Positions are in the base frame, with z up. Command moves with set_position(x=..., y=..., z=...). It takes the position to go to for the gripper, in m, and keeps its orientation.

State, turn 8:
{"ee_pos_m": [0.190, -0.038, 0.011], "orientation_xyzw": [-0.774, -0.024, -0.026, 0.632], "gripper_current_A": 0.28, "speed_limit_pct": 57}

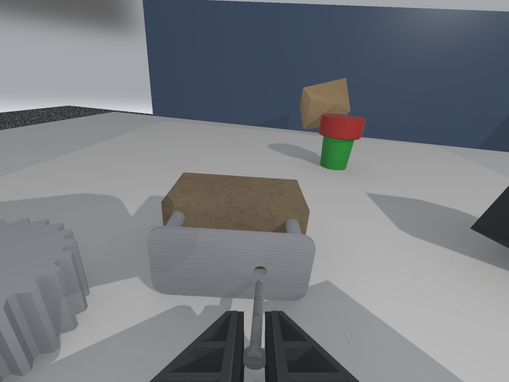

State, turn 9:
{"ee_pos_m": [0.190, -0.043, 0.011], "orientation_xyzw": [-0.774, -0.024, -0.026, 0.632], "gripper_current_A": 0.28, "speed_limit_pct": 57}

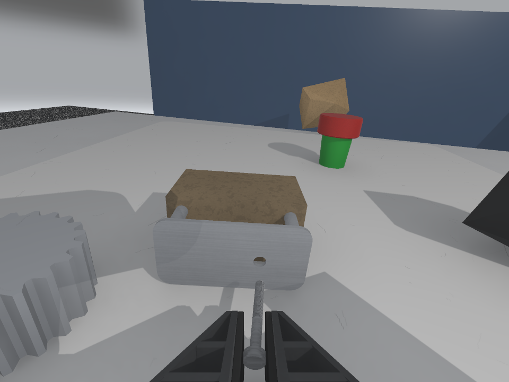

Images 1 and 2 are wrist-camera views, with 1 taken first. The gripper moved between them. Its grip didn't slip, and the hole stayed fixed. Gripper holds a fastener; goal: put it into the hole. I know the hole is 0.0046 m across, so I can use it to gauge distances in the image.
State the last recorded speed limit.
57%

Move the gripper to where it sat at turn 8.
set_position(x=0.190, y=-0.038, z=0.011)

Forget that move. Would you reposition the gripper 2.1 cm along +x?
set_position(x=0.211, y=-0.043, z=0.011)
